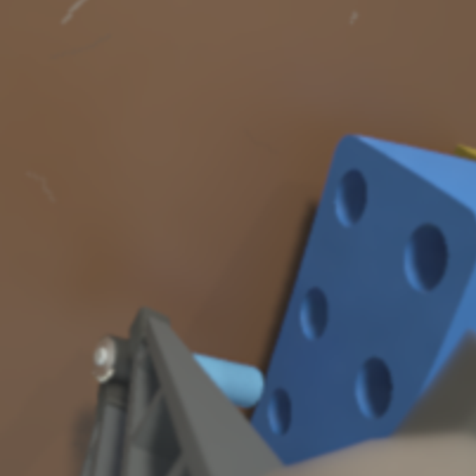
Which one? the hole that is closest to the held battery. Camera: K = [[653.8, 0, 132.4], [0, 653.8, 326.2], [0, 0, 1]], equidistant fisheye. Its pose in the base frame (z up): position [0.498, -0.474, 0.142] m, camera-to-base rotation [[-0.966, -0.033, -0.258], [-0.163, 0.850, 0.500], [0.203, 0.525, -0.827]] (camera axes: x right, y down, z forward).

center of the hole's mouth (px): (280, 411)
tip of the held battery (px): (249, 387)
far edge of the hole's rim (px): (268, 411)
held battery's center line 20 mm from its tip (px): (188, 375)
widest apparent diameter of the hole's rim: 49 px
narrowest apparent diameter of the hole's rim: 23 px
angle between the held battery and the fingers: 69 deg
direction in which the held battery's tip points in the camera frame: [0.84, 0.20, 0.51]
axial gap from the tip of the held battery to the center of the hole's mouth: 8.4 mm
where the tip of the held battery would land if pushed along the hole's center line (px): (278, 387)
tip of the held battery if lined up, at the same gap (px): (251, 412)
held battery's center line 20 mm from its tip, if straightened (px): (176, 387)
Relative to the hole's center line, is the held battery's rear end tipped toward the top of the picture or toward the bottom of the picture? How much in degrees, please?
8 deg up
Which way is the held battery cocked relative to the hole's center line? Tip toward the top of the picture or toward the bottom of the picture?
down
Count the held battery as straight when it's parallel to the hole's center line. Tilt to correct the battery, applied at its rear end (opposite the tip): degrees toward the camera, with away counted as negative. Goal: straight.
-17°
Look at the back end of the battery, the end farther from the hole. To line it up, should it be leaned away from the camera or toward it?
Away
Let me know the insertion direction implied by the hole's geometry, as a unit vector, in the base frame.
[-1.00, 0.00, 0.00]
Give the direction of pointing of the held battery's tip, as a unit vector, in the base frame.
[-0.95, 0.29, -0.14]
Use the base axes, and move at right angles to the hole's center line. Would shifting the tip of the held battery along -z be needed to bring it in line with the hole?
no
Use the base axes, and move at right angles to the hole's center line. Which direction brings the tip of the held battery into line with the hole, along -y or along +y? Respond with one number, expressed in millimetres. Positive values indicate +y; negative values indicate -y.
4.5
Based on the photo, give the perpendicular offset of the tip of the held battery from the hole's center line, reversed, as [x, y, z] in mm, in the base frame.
[0.0, 4.5, 4.7]
